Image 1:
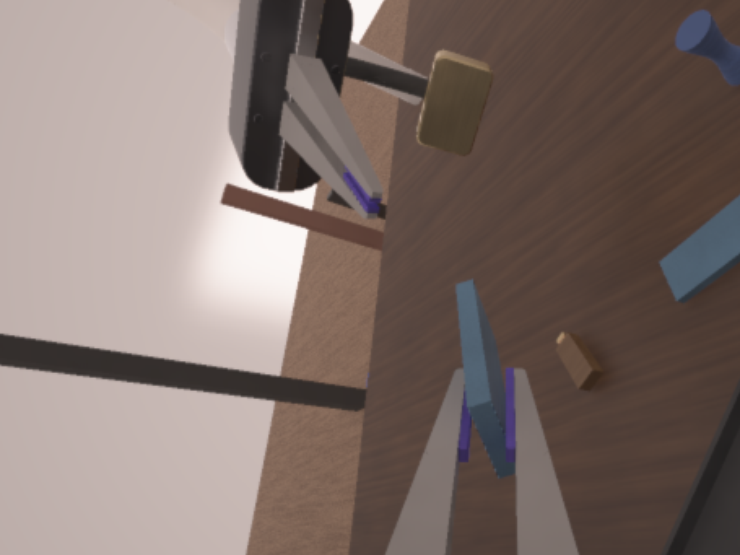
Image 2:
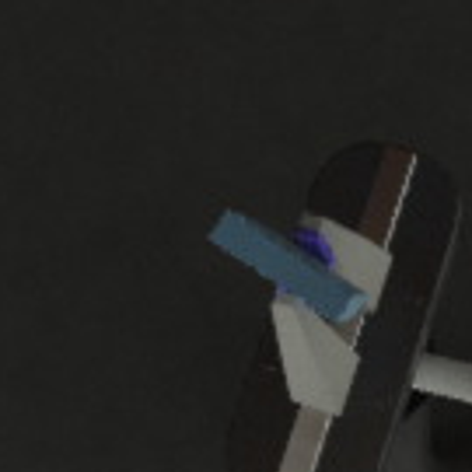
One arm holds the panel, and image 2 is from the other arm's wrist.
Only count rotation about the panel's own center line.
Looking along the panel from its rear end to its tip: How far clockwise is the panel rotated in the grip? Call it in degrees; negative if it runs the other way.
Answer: -16.1
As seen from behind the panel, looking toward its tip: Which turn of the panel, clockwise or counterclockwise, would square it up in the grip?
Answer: clockwise
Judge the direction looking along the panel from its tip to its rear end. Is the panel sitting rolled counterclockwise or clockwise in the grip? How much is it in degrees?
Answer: clockwise, 16.1°
